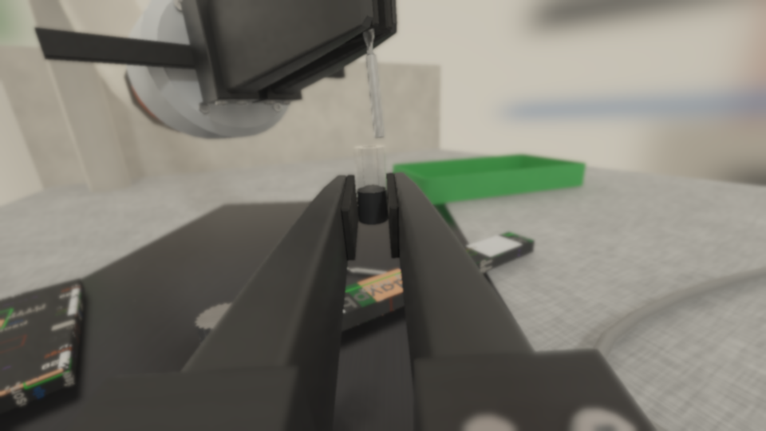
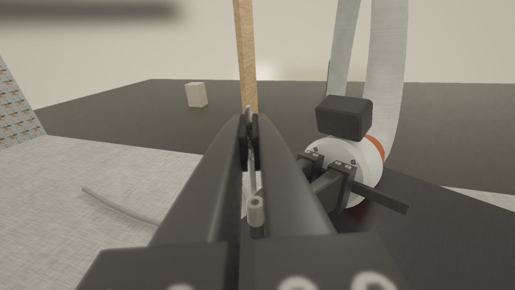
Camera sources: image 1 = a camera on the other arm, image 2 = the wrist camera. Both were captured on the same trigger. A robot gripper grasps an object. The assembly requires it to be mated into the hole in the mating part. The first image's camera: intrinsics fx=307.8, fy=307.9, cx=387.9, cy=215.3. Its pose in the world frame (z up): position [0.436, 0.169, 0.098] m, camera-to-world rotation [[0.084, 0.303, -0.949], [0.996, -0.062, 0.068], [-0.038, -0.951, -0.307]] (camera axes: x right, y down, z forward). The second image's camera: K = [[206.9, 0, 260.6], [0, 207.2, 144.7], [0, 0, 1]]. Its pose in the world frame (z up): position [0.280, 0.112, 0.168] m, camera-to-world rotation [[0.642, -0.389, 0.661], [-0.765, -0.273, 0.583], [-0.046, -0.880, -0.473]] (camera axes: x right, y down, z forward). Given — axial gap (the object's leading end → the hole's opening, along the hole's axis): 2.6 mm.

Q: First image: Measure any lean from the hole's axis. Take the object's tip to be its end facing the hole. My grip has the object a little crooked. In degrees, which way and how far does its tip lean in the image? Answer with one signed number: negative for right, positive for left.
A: -3°

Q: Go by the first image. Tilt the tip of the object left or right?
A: Left

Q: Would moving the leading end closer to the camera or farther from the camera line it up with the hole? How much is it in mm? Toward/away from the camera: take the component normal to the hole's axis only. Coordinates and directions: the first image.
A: Farther, 3 mm

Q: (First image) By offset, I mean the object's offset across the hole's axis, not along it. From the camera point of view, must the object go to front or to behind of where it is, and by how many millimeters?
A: To behind, 3 mm

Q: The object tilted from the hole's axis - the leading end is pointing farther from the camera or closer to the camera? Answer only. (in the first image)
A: Closer

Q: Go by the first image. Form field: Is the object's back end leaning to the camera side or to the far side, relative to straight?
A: The back end leans 3° to the far side.

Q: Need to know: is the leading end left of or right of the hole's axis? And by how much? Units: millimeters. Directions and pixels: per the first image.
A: Right, 3 mm
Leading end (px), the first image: (379, 137)
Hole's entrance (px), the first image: (369, 146)
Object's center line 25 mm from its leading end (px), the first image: (369, 44)
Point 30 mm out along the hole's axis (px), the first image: (363, 36)
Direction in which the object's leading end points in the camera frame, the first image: [0.10, 0.96, 0.27]
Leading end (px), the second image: (253, 192)
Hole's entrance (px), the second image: (254, 201)
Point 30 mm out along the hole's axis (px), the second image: (251, 153)
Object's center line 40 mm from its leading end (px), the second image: (249, 127)
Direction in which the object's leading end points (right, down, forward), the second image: [0.03, 0.84, 0.54]
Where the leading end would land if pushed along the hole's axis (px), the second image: (254, 196)
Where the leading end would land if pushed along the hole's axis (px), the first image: (380, 147)
